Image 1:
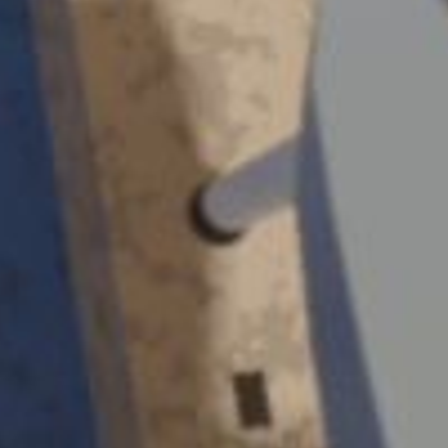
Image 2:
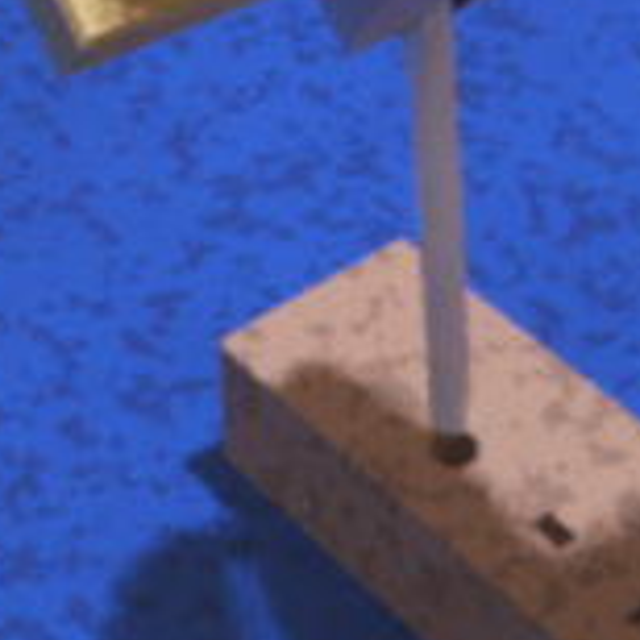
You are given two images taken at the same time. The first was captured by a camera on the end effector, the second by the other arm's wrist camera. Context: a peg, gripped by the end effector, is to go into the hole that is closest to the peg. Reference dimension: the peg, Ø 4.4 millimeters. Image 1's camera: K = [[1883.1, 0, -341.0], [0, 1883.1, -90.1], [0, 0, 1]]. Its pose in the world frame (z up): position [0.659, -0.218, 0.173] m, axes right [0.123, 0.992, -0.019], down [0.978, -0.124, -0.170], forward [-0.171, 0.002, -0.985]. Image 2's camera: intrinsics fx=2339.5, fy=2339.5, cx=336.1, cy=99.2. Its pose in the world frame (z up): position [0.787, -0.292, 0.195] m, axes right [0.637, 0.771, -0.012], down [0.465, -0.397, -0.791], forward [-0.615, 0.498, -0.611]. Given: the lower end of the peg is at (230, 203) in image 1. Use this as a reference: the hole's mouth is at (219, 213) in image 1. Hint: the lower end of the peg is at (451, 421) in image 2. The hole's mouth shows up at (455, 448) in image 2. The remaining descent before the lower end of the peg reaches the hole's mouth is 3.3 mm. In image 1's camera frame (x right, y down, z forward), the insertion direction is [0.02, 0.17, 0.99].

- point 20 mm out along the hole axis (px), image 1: (297, 209)
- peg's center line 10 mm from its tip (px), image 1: (268, 183)
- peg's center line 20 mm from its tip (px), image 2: (442, 262)
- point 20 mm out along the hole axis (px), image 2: (458, 305)
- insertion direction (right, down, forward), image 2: [0.01, 0.79, 0.61]
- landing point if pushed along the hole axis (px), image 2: (451, 444)
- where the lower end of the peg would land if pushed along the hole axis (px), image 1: (219, 204)
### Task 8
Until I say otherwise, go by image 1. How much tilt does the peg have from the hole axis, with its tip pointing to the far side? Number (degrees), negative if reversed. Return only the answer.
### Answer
-1.1
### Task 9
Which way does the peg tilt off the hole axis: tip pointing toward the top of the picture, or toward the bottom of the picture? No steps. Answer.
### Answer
down
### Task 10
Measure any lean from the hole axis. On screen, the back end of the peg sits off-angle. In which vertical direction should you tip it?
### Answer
Down
